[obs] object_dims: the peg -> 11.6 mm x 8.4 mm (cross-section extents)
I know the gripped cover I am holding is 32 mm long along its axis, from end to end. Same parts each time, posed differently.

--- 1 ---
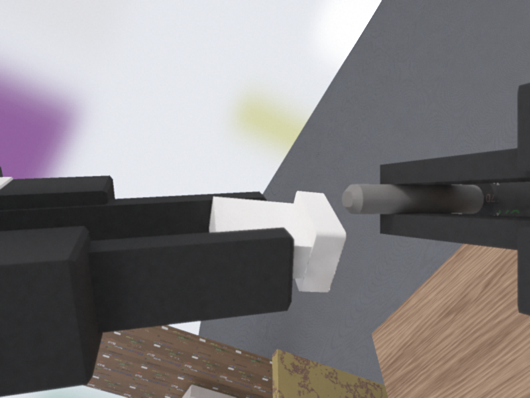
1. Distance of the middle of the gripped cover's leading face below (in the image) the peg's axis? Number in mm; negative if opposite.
11.7
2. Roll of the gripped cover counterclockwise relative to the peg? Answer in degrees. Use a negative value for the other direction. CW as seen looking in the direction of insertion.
-29
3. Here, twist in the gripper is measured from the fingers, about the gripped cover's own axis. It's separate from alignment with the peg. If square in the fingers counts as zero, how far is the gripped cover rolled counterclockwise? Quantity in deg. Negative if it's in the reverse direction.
-11
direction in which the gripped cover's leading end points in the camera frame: [0.97, 0.09, 0.21]

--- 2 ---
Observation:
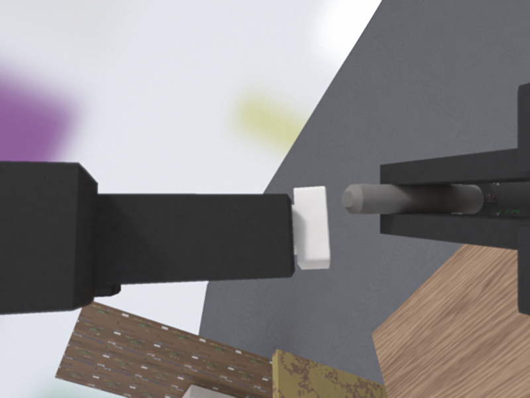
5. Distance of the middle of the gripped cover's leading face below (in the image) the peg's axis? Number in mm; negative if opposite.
8.6
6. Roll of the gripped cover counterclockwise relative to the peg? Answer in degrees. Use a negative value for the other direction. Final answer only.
14
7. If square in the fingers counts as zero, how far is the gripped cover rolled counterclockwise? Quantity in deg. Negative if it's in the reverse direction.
4
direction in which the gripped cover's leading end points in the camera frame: [0.99, -0.06, -0.13]

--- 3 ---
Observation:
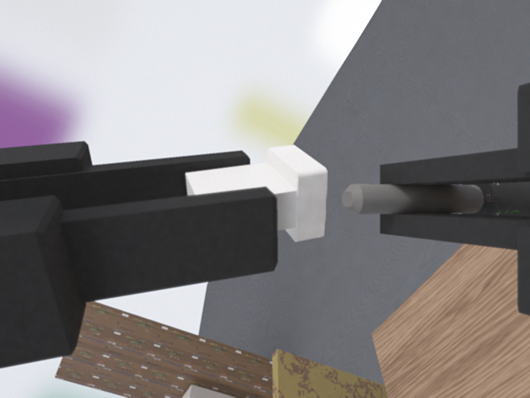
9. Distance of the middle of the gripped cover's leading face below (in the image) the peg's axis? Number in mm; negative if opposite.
-2.9
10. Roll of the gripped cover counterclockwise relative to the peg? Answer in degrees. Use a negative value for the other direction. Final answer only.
-24
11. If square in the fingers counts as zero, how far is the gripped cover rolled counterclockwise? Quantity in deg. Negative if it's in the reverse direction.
0
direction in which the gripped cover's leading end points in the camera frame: [0.95, -0.15, 0.29]

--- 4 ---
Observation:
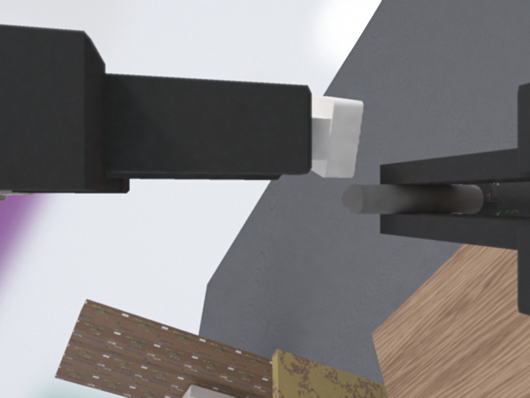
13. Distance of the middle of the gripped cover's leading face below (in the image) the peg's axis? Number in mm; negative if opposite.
-17.9
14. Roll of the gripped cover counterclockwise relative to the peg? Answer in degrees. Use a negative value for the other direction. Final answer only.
-17
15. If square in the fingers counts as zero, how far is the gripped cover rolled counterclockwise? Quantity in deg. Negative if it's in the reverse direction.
-17
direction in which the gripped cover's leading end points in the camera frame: [0.97, 0.00, 0.26]

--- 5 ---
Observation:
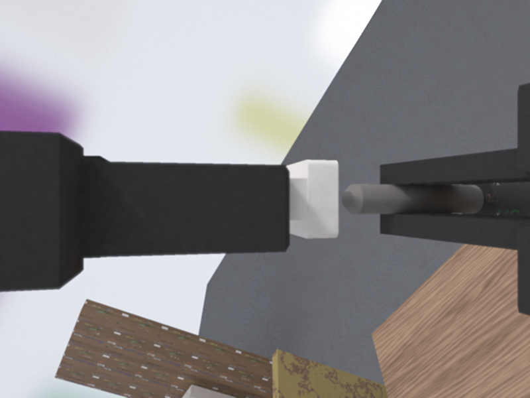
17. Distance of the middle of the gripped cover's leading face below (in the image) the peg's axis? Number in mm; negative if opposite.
0.0
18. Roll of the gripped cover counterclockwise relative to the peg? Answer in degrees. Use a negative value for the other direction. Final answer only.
0
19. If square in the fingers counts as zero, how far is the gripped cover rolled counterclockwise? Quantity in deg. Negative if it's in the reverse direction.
0
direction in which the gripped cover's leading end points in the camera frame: [0.98, 0.00, 0.21]

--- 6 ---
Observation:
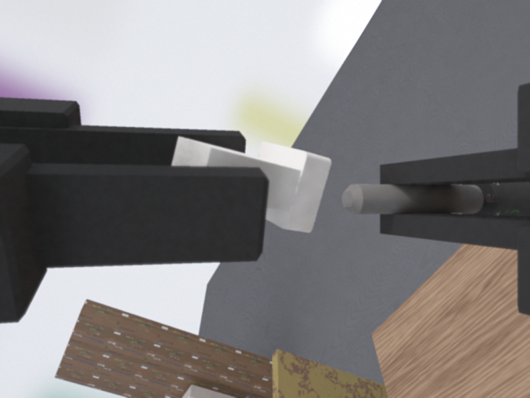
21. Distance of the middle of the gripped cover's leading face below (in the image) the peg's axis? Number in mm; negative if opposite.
-3.2
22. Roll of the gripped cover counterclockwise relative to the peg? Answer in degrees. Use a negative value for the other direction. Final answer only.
-12
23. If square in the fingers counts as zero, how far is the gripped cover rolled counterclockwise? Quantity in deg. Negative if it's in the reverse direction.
14
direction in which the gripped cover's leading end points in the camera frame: [0.83, 0.16, 0.53]

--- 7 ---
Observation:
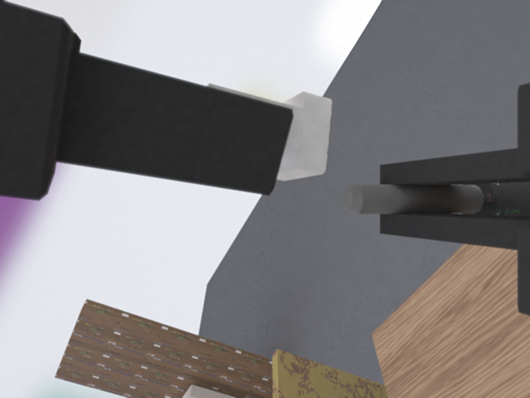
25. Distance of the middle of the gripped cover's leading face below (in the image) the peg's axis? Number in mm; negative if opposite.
-15.4
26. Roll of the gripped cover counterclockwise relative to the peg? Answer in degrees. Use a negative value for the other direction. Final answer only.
3
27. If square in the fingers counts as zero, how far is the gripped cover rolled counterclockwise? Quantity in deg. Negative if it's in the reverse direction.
21
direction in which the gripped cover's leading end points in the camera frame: [0.89, 0.14, 0.42]

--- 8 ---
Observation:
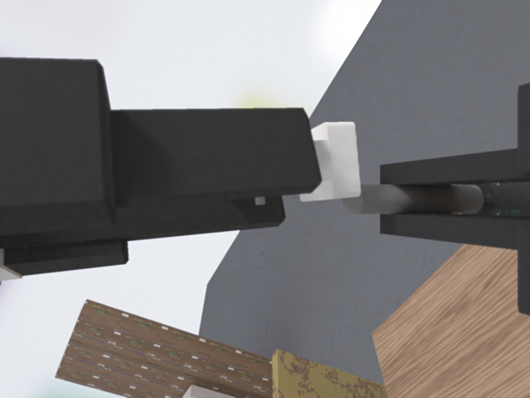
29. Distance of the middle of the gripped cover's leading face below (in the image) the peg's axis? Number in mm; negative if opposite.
-10.0
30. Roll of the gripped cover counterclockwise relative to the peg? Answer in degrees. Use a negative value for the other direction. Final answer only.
2
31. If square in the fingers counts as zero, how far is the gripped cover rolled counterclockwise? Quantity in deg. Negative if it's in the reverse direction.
-17
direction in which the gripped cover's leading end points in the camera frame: [0.96, -0.07, 0.29]
